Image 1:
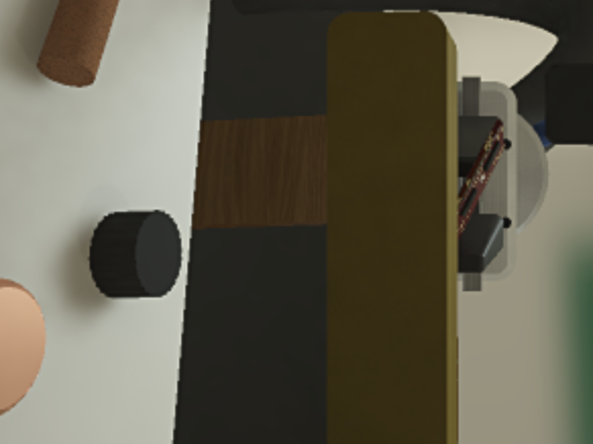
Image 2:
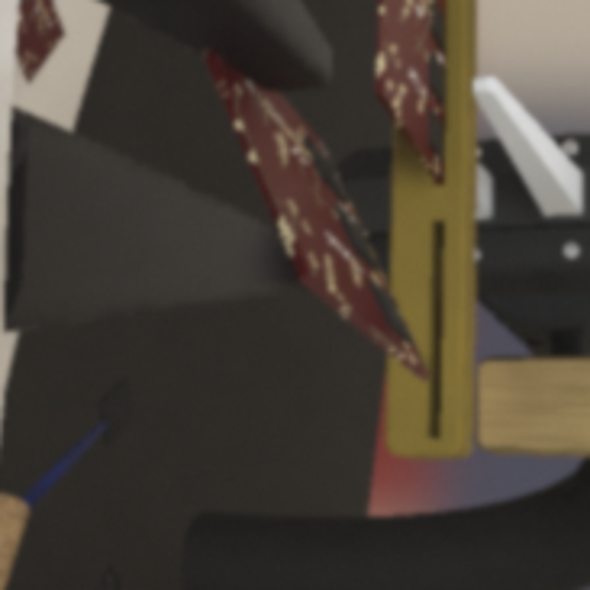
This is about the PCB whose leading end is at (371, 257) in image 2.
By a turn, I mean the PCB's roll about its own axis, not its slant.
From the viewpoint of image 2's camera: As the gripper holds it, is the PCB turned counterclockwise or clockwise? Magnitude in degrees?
counterclockwise, 27 deg
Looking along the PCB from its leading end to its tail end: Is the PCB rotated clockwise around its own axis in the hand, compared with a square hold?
yes
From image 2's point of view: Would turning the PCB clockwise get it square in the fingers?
yes
